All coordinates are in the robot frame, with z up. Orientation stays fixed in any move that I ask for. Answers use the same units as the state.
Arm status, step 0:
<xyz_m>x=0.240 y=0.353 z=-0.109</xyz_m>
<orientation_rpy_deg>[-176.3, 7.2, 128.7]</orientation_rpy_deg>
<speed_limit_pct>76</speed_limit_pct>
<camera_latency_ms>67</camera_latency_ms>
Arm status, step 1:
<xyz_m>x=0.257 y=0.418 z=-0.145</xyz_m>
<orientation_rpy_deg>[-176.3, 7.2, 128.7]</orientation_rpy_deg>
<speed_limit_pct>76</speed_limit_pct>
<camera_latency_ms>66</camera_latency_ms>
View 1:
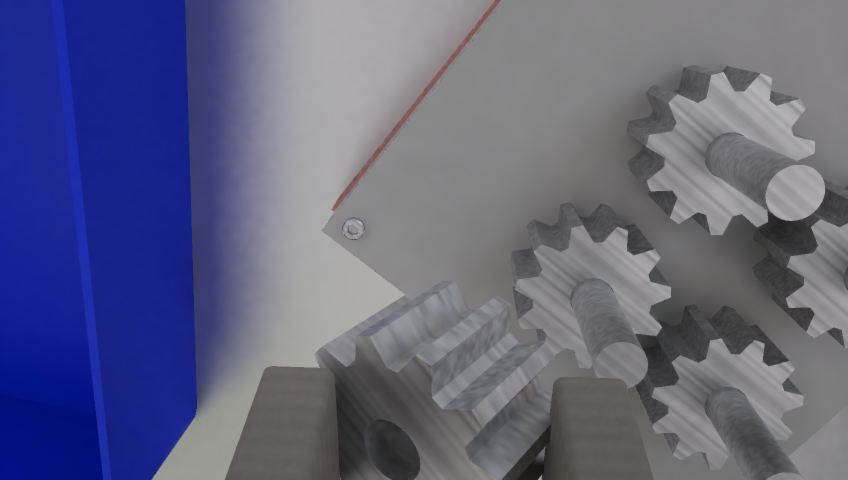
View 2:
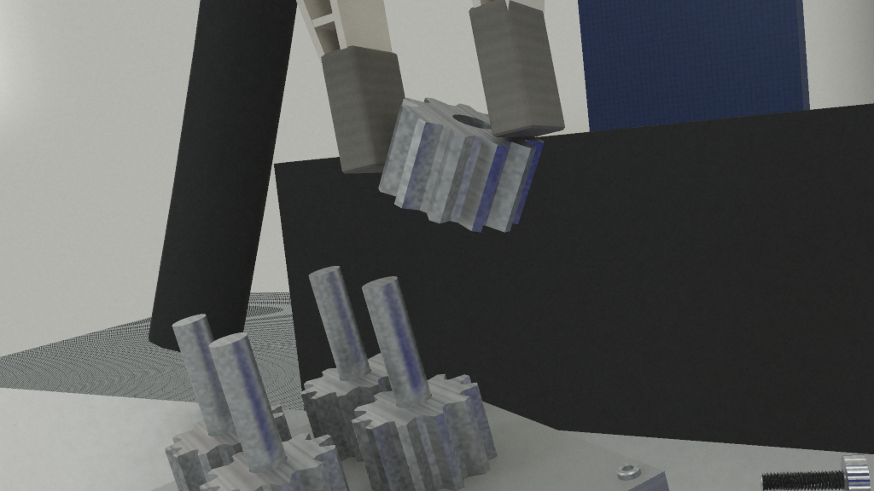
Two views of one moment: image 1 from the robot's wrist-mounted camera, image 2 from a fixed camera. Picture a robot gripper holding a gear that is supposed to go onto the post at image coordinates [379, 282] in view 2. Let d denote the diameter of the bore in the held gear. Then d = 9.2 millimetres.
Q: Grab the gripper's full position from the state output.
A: x=0.257 y=0.418 z=-0.145
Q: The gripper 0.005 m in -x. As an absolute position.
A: x=0.252 y=0.418 z=-0.145
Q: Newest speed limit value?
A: 76%
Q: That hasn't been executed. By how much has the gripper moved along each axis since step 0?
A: x=0.017 y=0.065 z=-0.036
